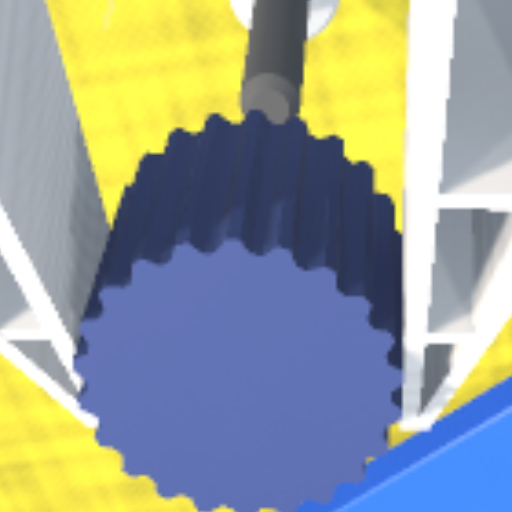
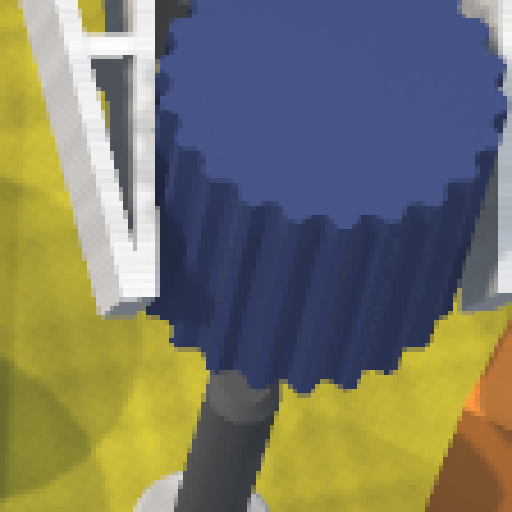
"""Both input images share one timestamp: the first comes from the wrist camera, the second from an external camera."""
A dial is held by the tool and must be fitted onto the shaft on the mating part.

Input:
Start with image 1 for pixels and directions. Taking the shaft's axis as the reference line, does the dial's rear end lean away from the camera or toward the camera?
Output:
toward
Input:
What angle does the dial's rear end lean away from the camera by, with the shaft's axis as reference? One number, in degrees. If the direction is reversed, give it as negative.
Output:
-5
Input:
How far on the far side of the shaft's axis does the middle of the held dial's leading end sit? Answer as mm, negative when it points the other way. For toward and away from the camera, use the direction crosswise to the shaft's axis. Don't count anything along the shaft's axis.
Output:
1.2
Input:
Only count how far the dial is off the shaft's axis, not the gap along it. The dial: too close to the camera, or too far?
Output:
Too far
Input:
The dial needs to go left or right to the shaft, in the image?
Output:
Left
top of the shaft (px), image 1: (269, 108)
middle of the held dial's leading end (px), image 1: (260, 250)
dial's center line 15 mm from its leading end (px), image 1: (247, 337)
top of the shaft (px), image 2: (246, 383)
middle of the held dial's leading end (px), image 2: (293, 255)
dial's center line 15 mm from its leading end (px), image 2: (319, 146)
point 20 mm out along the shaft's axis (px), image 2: (278, 268)
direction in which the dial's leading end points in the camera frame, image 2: [0.03, 0.46, 0.89]
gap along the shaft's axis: 24.3 mm
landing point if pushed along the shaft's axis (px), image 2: (252, 397)
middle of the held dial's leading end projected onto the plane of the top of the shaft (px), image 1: (274, 120)
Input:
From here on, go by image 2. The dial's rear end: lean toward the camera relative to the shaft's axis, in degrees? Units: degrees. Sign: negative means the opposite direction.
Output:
-4
